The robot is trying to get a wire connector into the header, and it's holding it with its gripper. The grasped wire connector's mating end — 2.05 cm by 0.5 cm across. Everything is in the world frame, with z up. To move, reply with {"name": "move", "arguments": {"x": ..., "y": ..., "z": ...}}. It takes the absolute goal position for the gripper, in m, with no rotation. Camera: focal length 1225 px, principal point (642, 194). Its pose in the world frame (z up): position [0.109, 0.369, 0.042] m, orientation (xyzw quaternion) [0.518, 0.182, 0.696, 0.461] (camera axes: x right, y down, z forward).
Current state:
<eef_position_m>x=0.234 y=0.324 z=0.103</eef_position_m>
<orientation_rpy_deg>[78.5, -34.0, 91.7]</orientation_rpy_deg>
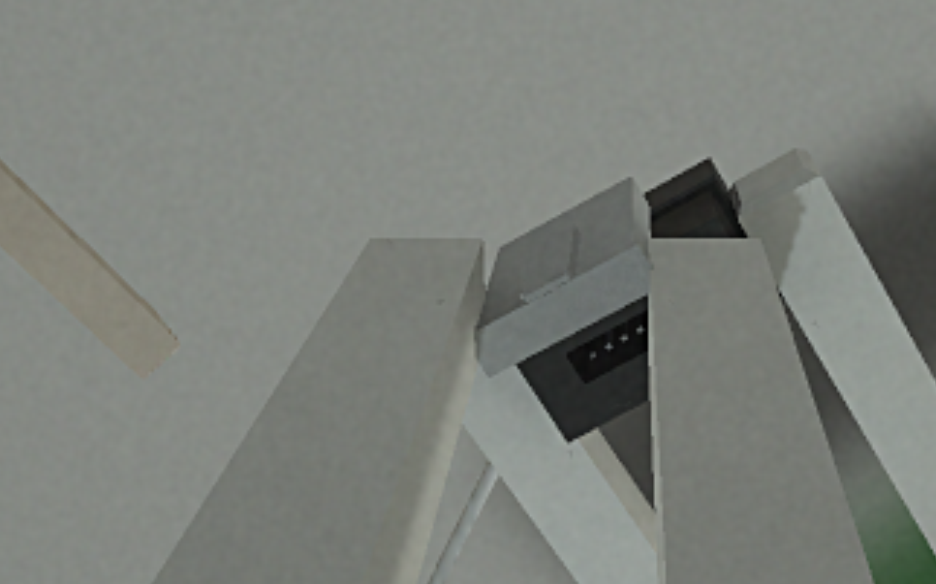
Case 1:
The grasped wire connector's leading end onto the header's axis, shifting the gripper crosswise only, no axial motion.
{"name": "move", "arguments": {"x": 0.231, "y": 0.323, "z": 0.120}}
